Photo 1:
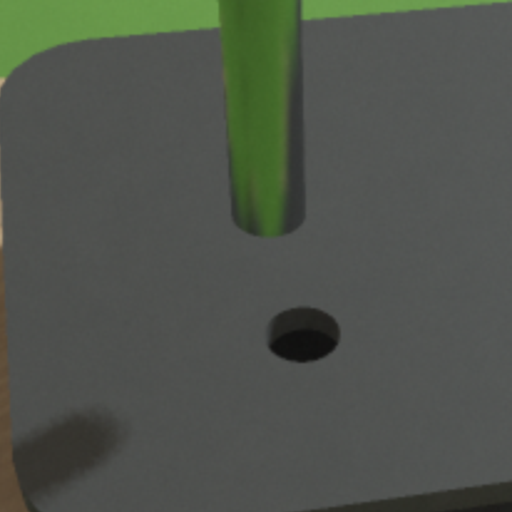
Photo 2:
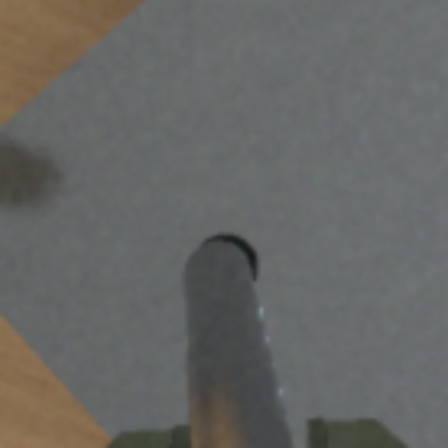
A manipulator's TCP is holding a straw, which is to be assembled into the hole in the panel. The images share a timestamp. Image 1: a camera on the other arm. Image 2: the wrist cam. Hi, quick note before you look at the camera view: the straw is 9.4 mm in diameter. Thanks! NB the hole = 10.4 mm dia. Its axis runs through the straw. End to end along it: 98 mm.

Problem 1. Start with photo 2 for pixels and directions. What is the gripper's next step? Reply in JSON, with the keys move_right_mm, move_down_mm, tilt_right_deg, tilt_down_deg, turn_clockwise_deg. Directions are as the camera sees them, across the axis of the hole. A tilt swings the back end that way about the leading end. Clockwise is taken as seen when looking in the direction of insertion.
{"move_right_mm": 0.1, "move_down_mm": 3.9, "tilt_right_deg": -5, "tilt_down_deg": 1, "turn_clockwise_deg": 0}
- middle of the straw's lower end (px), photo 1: [268, 214]
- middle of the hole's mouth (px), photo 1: [302, 334]
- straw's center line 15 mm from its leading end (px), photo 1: [264, 115]
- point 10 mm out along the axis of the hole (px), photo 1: [298, 282]
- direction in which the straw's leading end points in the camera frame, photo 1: [-0.08, 0.67, 0.74]
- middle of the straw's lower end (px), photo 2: [217, 274]
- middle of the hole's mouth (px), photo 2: [225, 267]
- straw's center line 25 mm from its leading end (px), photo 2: [223, 319]
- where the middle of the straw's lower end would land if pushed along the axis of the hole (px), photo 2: [224, 242]
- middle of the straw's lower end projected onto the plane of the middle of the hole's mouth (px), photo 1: [278, 324]
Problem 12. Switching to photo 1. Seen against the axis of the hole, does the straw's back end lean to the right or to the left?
right
